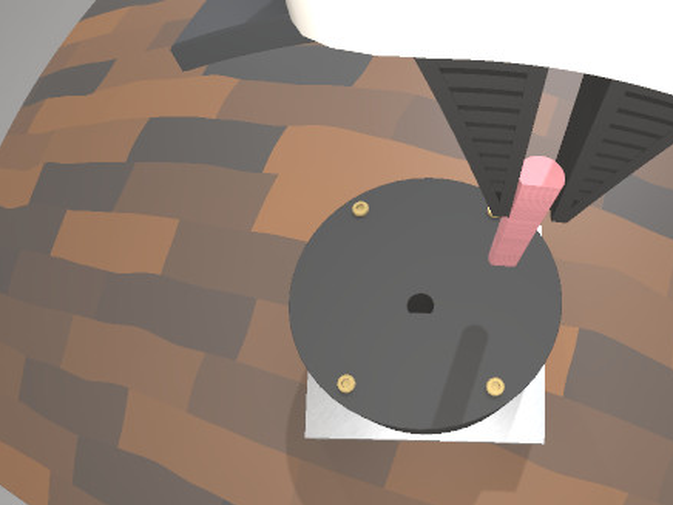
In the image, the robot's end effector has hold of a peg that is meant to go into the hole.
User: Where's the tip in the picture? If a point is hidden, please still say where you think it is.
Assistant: [503, 258]
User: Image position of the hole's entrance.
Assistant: [420, 305]
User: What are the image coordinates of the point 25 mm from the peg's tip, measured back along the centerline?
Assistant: [514, 232]
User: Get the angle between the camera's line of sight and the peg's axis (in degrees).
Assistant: 19
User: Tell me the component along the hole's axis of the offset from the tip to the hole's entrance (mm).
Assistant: 25.5
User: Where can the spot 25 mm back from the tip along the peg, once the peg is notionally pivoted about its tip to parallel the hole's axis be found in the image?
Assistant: [514, 222]
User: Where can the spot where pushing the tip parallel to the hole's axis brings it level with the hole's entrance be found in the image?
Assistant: [494, 285]
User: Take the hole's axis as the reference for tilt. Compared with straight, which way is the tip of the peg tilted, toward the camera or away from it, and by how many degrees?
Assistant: Away from the camera, 8°
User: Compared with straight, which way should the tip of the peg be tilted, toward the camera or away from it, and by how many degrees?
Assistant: Toward the camera, 8°
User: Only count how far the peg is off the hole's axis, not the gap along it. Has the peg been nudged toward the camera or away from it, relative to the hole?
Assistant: Away from it
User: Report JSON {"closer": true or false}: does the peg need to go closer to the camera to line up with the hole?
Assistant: {"closer": true}
